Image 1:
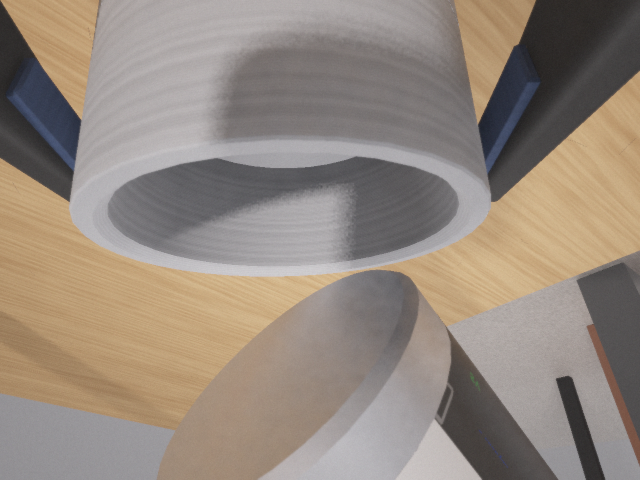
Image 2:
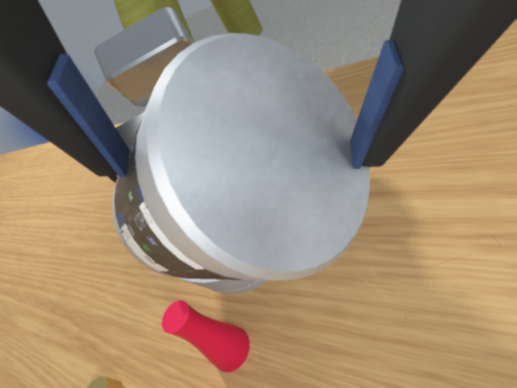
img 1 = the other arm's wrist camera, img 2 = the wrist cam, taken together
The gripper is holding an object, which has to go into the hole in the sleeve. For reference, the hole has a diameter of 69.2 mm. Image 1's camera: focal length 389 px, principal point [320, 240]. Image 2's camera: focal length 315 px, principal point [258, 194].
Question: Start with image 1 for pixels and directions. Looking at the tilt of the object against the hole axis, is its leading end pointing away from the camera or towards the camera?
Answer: Towards
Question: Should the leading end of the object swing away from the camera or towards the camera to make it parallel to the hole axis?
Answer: Away
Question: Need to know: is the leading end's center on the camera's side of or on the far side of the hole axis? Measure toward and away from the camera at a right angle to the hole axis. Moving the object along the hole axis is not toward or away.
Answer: Far side
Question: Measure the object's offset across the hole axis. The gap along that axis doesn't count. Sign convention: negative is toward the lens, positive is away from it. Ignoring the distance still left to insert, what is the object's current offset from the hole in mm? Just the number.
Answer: 7.9
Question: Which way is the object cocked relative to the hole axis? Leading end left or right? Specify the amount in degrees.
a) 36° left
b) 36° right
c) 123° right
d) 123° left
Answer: a
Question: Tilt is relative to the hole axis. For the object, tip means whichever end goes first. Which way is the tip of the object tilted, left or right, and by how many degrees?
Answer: Left, 36 degrees
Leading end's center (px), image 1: [280, 362]
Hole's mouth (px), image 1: [290, 238]
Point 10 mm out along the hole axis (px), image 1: [291, 285]
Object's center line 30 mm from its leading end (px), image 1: [362, 459]
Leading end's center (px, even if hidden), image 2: [187, 206]
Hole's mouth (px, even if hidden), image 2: [208, 208]
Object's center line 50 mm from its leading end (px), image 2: [230, 179]
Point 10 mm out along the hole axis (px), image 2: [201, 202]
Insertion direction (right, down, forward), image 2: [0.23, 0.40, 0.89]
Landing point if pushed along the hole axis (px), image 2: [207, 223]
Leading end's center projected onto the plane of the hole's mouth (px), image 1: [277, 249]
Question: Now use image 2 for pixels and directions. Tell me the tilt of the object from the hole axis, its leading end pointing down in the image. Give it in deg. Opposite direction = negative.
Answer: -8
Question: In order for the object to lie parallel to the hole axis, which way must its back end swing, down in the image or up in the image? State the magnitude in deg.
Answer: Up, 8°
